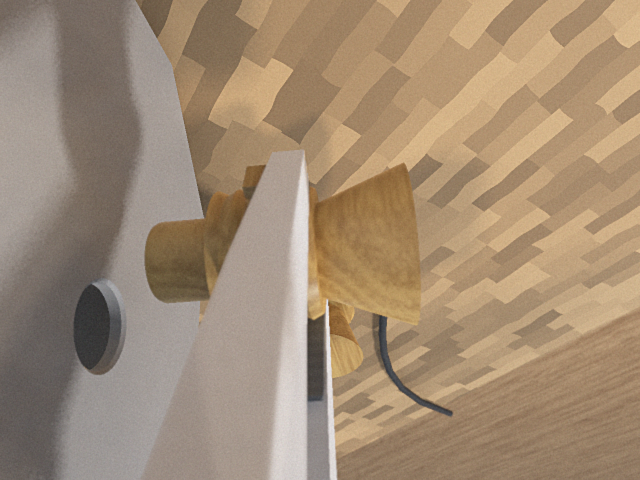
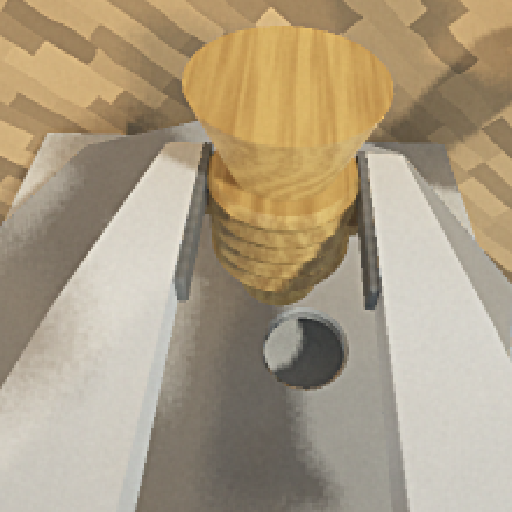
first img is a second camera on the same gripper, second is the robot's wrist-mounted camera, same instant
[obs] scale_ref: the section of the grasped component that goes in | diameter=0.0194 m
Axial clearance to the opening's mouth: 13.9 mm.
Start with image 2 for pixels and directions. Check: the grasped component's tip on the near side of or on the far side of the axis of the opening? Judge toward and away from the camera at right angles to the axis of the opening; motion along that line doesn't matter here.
Far side
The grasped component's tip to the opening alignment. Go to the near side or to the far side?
Near side
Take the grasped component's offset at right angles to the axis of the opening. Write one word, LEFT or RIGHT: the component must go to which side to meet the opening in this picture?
RIGHT
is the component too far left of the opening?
yes
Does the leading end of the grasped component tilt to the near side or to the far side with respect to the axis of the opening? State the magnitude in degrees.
Near side, 1 degree
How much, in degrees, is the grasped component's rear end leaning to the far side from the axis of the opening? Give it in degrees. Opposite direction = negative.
1
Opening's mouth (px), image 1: (102, 325)
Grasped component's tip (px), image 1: (162, 262)
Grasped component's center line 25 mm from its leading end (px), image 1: (265, 254)
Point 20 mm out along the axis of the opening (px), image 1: (185, 321)
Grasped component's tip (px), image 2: (278, 273)
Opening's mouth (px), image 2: (304, 346)
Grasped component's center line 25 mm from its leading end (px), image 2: (282, 205)
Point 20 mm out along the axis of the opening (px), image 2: (310, 303)
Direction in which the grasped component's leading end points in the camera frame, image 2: [-0.06, 0.73, 0.68]
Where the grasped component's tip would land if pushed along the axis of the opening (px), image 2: (277, 303)
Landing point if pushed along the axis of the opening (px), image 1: (106, 266)
